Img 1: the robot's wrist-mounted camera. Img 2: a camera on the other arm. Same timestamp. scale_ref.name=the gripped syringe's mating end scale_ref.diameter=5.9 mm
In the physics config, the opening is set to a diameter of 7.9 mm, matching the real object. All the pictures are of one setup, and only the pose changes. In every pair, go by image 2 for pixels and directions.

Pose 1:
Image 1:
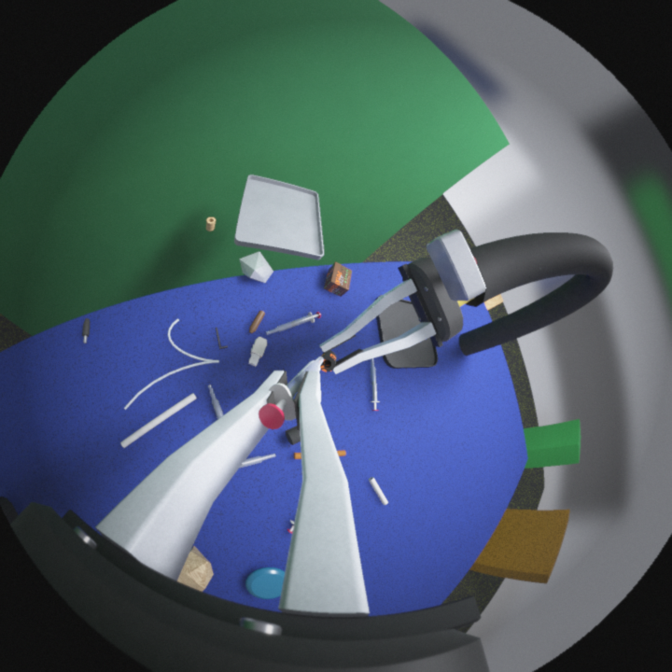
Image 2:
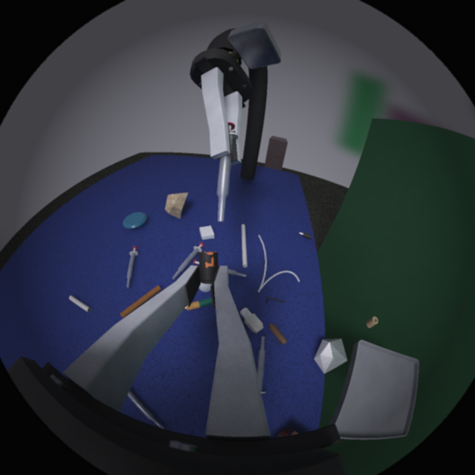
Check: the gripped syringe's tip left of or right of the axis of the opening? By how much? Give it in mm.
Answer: Right, 10.1 mm

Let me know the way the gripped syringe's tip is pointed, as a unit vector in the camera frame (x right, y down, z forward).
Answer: [-0.04, 0.99, -0.09]

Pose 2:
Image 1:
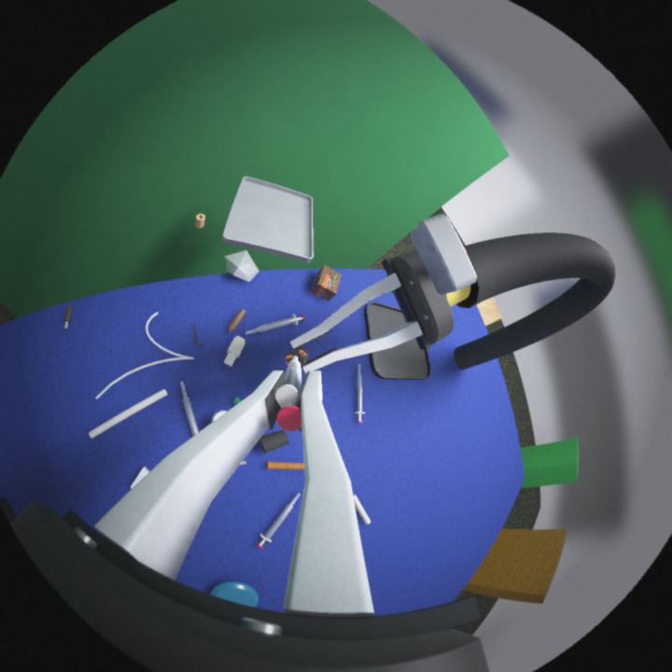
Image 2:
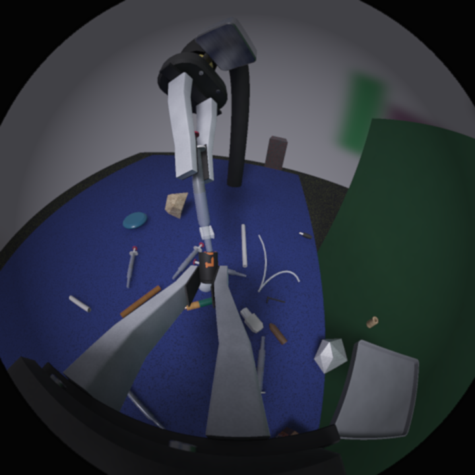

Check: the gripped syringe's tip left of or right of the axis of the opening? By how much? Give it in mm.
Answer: Right, 1.3 mm

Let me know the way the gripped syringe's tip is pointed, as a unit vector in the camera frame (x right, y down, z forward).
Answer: [0.16, 0.98, 0.13]
